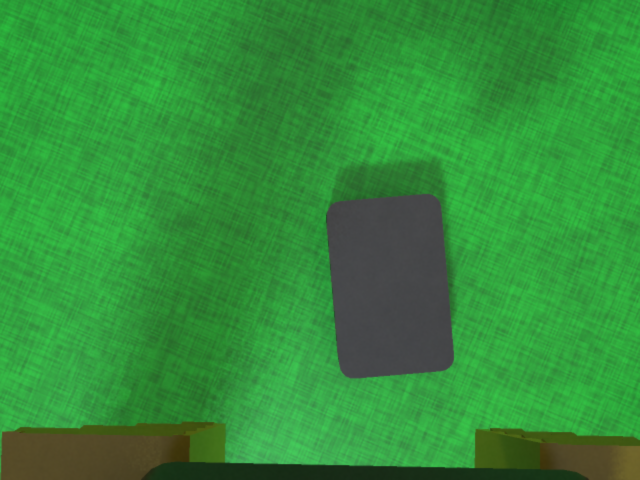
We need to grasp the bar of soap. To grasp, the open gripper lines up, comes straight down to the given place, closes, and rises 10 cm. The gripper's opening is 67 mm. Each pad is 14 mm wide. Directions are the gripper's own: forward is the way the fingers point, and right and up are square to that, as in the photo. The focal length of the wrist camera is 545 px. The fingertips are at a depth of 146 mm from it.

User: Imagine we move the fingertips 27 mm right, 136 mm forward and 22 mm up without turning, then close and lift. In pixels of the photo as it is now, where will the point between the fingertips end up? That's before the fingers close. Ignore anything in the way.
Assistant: (387, 310)

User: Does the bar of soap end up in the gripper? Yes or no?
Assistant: Yes
